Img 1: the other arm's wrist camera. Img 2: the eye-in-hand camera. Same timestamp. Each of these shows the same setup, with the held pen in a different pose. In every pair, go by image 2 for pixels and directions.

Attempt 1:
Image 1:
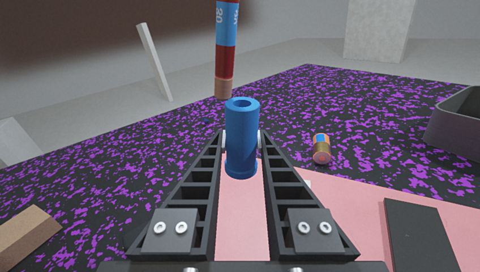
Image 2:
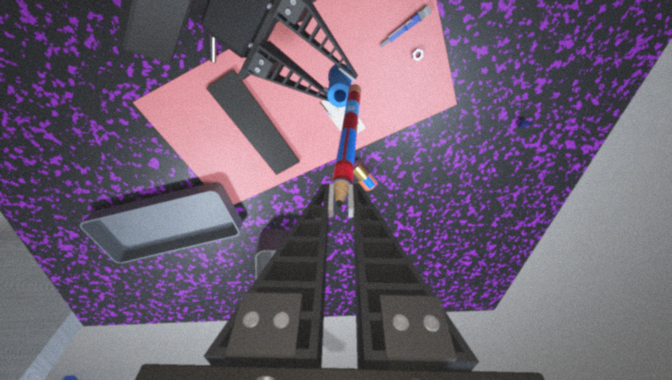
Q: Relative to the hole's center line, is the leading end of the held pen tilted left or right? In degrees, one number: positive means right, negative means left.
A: 5
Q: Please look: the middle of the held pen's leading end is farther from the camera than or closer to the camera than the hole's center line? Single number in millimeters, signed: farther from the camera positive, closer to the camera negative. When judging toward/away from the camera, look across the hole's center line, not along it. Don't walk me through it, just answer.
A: -5
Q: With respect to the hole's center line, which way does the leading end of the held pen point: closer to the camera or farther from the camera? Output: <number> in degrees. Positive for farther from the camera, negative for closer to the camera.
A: -2
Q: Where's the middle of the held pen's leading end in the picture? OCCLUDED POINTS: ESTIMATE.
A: (354, 89)

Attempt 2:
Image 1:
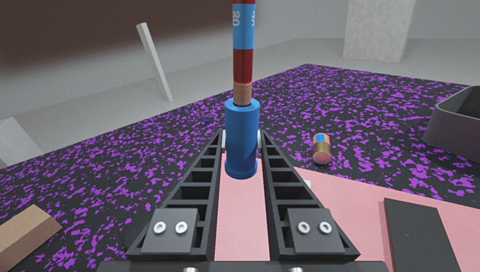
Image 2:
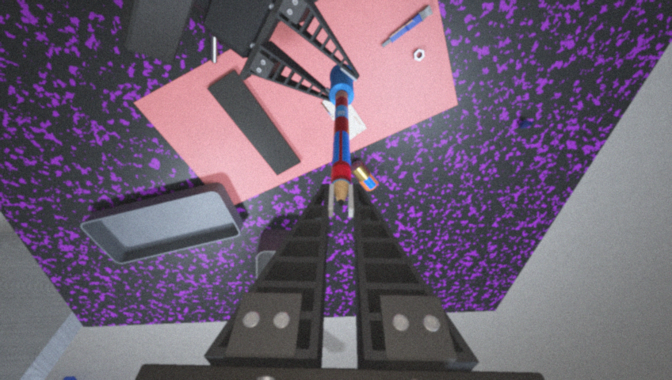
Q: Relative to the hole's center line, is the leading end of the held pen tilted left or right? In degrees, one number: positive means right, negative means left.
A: 0
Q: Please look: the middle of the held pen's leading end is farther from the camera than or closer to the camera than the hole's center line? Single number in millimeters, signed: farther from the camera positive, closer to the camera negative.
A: 0
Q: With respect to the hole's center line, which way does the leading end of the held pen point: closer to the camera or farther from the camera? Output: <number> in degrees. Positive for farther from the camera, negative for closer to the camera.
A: 0
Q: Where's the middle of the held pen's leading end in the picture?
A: (341, 96)
